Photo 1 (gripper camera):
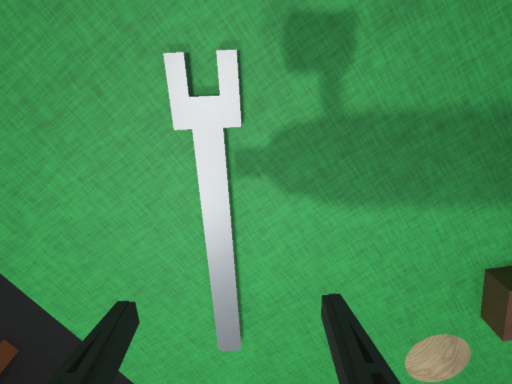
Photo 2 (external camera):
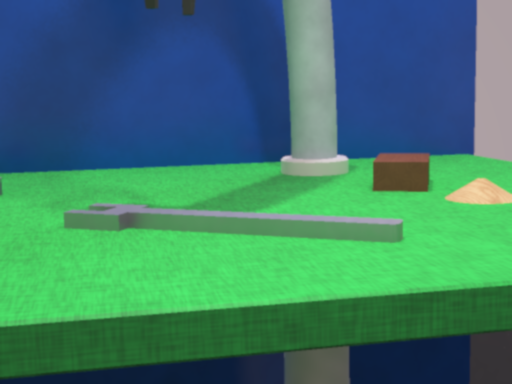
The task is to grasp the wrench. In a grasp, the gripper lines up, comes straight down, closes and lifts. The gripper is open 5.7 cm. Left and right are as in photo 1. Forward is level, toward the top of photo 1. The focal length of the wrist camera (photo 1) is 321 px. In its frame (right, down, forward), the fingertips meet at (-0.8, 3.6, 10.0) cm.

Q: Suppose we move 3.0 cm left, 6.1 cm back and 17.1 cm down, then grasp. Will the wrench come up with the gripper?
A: Yes.

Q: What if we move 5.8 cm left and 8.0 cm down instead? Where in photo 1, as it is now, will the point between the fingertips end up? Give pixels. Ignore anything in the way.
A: (132, 205)

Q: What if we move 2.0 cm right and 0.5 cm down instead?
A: (291, 297)

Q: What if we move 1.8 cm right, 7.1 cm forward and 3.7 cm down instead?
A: (282, 63)

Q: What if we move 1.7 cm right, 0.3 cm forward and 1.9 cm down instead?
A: (278, 265)

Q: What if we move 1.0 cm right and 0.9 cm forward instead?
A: (263, 283)

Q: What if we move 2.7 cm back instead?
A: (231, 370)

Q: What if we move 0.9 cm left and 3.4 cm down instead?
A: (213, 250)

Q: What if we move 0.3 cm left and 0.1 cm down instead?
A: (219, 306)
